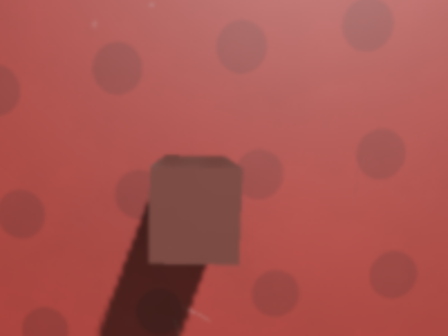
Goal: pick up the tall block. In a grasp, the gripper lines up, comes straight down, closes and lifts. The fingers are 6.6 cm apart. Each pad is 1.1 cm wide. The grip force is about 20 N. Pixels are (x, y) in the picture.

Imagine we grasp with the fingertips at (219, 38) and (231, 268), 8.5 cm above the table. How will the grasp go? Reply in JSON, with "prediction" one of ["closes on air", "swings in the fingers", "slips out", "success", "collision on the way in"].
{"prediction": "success"}
